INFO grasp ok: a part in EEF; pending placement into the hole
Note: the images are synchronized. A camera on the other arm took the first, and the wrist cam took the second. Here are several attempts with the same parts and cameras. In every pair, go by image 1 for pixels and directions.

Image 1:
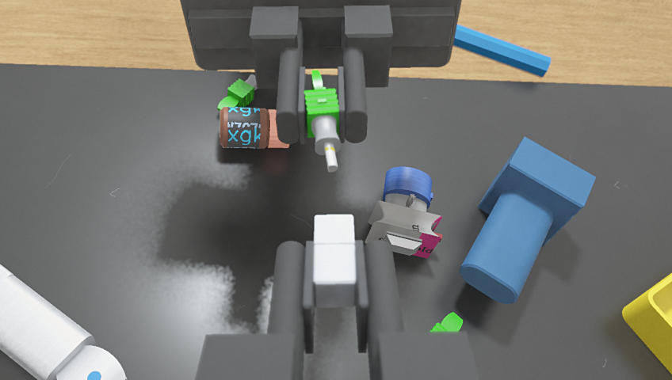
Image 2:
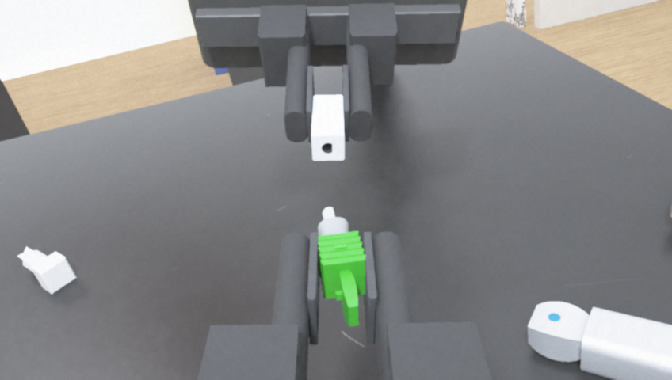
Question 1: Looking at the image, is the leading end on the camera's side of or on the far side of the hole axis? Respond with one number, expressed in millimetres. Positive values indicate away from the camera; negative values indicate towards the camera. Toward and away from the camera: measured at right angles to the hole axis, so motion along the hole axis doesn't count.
1.3

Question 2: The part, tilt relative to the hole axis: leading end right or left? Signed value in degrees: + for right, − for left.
7.6

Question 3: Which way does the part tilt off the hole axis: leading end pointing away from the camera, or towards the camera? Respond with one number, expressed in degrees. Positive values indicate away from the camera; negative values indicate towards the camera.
12.9

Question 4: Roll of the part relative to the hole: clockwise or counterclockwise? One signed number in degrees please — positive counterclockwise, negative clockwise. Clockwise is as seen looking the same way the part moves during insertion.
1.0
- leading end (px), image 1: (331, 168)
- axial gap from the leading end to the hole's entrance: 28.9 mm

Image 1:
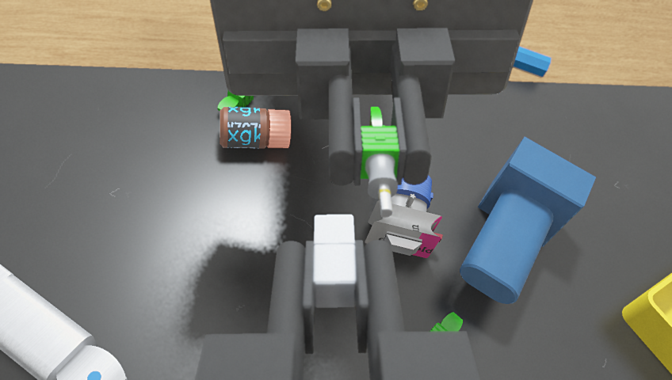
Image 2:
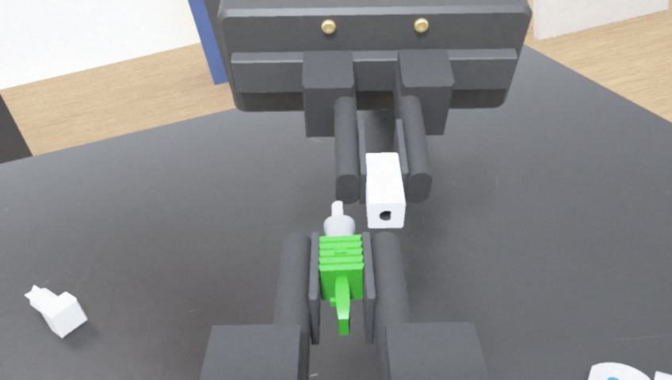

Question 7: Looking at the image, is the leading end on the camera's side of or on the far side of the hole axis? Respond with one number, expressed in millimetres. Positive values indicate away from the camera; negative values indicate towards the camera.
-4.1

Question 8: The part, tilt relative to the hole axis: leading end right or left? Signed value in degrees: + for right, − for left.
0.4

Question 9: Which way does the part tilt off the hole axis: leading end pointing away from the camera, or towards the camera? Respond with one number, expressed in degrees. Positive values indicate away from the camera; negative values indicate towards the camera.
5.2

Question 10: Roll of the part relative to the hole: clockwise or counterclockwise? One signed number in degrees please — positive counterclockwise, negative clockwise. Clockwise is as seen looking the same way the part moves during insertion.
1.6
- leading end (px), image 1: (385, 213)
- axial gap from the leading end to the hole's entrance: 0.8 mm

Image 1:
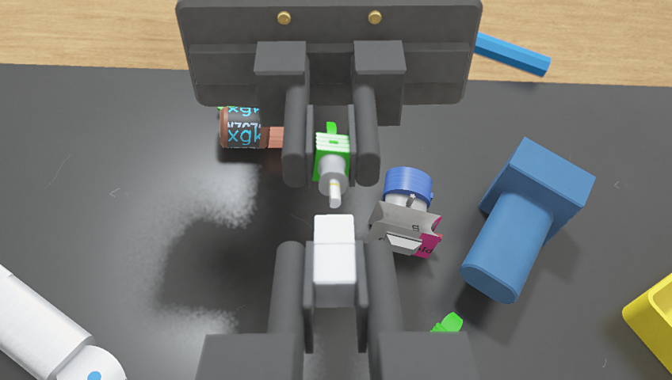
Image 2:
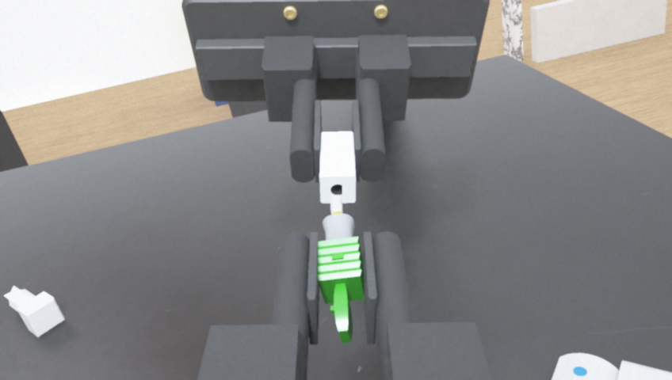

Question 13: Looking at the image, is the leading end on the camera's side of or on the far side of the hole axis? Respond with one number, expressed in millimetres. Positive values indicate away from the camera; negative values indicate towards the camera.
-2.9

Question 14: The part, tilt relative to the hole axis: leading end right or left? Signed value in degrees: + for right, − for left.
1.8

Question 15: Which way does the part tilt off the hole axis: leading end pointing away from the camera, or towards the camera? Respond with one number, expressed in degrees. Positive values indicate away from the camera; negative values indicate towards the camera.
-6.1

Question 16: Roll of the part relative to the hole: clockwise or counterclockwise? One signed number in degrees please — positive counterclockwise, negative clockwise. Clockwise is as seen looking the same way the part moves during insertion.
8.3
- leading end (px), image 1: (334, 203)
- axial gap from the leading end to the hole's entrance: 7.7 mm
